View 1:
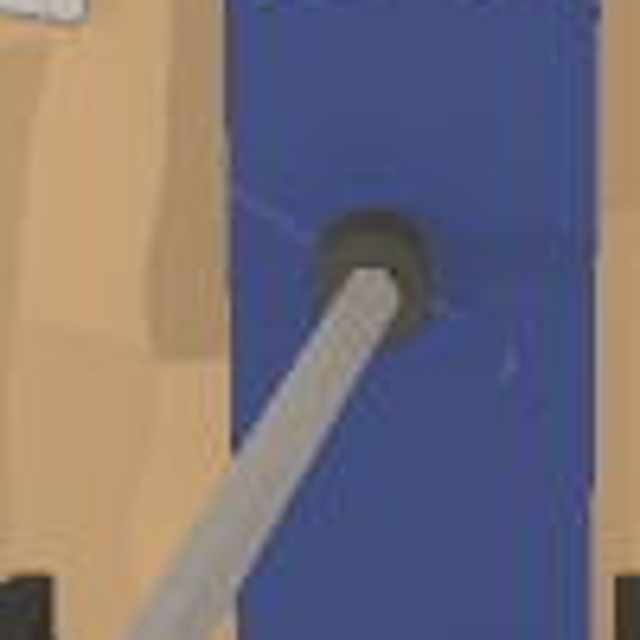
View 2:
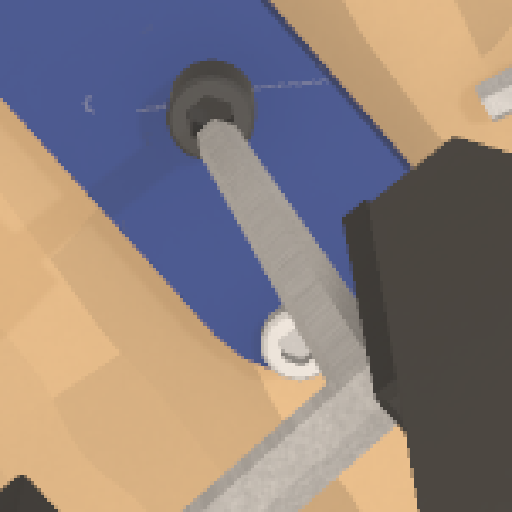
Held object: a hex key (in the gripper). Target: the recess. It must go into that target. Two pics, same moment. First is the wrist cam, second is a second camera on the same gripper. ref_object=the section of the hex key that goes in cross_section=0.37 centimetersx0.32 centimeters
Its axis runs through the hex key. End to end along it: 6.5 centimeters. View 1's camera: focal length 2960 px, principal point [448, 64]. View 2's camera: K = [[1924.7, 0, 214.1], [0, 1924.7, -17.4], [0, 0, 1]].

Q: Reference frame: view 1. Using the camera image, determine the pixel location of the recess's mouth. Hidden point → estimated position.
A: [371, 294]
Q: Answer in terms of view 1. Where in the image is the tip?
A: [371, 294]
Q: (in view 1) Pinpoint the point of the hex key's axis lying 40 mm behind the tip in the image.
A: [204, 574]
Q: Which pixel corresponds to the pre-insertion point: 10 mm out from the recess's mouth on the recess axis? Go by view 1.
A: [368, 353]
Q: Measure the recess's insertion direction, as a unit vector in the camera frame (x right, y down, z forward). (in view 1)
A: [-0.01, -0.26, 0.97]
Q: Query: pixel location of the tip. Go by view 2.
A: [217, 140]
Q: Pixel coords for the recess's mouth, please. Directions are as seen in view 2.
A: [210, 119]
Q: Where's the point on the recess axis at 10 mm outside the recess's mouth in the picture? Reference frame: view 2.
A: [207, 156]
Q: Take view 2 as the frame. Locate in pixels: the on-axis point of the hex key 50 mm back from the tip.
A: [327, 316]
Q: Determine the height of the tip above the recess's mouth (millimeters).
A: 3.1 mm
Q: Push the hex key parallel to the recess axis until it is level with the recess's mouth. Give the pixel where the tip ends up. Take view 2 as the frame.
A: [218, 129]
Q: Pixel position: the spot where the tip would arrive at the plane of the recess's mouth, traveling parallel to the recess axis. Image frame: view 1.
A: [372, 277]
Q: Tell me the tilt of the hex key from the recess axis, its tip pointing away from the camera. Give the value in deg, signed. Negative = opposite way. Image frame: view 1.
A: 0
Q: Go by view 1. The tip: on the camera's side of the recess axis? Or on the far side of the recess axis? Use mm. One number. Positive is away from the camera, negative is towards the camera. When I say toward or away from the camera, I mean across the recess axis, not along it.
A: -1.0
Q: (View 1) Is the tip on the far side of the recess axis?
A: no
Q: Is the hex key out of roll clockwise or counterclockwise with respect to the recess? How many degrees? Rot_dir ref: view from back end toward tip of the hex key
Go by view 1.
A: 0°
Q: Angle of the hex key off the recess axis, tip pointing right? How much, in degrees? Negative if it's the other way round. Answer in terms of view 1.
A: 10
